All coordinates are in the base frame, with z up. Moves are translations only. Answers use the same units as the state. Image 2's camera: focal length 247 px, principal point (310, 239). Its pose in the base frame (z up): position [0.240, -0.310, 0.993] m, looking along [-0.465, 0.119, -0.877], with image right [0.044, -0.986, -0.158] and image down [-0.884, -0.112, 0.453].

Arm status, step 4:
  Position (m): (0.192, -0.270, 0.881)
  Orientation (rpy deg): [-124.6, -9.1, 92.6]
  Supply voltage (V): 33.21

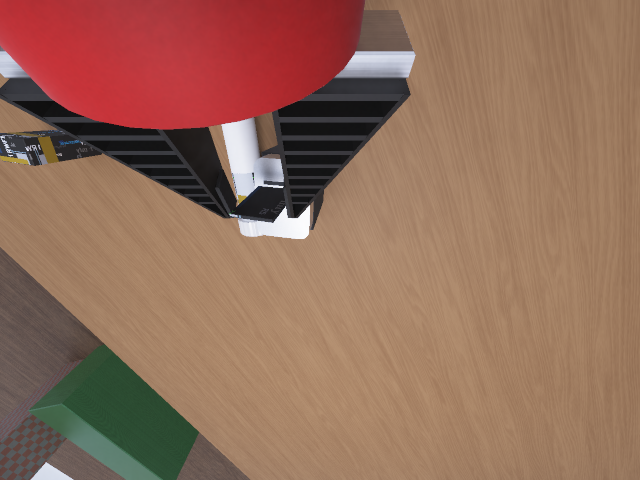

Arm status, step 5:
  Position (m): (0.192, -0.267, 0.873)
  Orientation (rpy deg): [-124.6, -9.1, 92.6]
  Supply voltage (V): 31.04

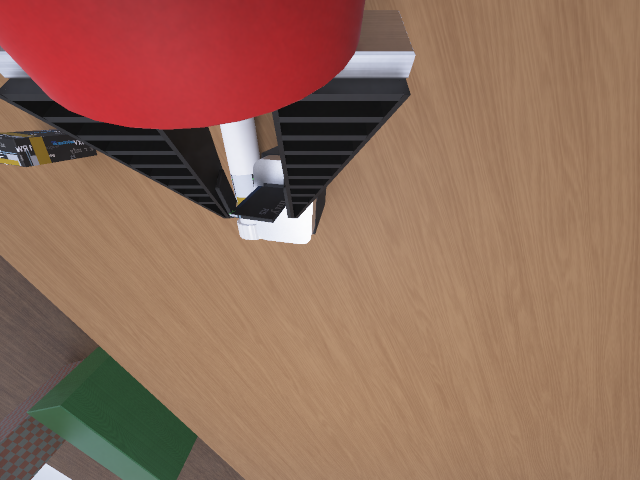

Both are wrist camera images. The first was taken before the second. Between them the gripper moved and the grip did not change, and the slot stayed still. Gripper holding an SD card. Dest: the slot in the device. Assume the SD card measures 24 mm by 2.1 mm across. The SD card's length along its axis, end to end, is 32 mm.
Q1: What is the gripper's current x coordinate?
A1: 0.192
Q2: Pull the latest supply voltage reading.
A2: 31.04 V
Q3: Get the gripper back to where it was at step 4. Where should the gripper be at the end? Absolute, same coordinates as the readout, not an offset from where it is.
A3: (0.192, -0.270, 0.881)
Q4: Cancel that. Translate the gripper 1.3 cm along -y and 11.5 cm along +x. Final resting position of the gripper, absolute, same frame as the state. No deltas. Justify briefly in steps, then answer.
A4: Now at (0.192, -0.267, 0.873)
Move by (0.115, -0.013, 0.000)
x: 0.192 + 0.115 = 0.307
y: -0.267 - 0.013 = -0.280
z: 0.873 + 0.000 = 0.873
So: (0.307, -0.280, 0.873)
